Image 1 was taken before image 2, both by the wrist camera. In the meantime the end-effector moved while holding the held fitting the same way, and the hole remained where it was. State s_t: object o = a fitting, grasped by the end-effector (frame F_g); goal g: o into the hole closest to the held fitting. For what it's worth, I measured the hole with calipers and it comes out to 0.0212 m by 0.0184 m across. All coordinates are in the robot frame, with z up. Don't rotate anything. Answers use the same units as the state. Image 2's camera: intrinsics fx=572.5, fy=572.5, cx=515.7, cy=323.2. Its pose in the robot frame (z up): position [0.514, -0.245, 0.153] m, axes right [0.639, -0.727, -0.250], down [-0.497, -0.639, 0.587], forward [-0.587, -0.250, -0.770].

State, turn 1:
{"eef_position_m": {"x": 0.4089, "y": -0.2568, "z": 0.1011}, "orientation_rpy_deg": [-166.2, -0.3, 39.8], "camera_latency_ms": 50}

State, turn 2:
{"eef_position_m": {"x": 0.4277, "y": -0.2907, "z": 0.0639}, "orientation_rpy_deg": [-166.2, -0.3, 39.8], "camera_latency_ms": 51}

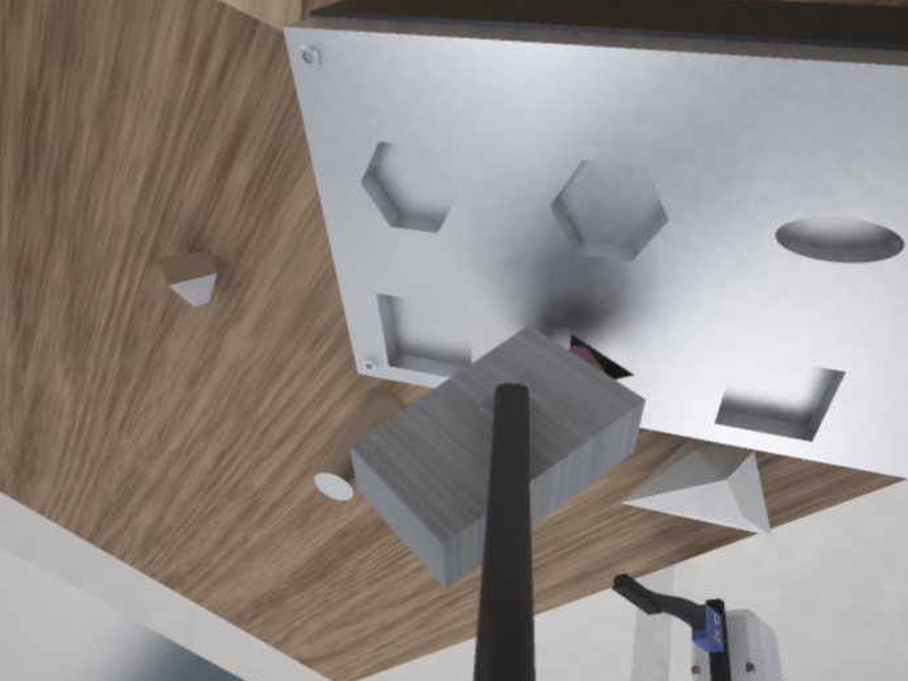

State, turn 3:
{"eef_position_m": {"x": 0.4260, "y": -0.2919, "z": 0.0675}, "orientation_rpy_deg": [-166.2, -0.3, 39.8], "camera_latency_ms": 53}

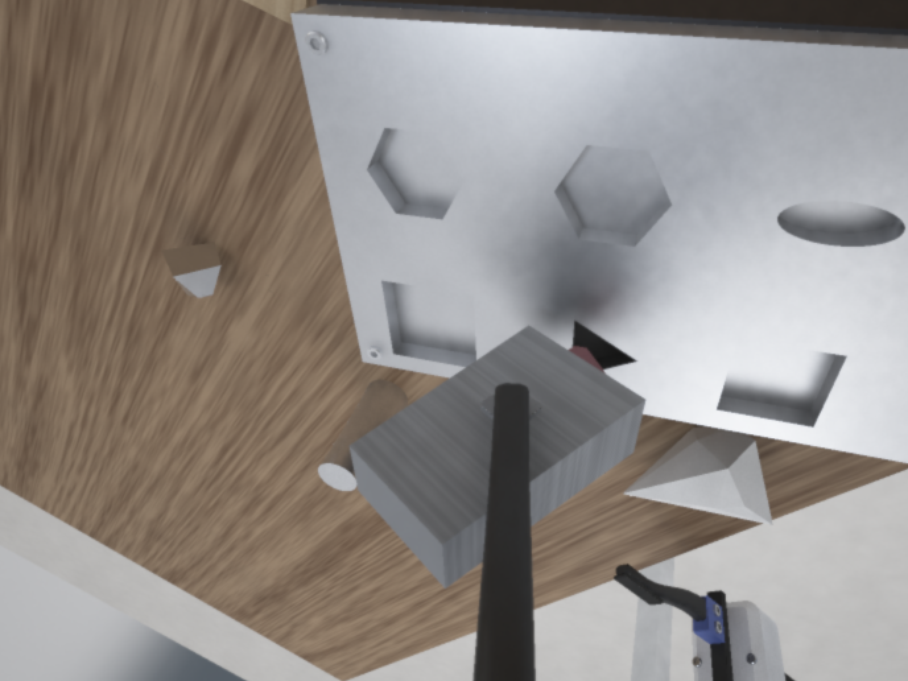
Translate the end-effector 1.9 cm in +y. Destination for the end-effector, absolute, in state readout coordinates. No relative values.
{"x": 0.4260, "y": -0.2729, "z": 0.0675}
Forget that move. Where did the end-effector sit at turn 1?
{"x": 0.4089, "y": -0.2568, "z": 0.1011}
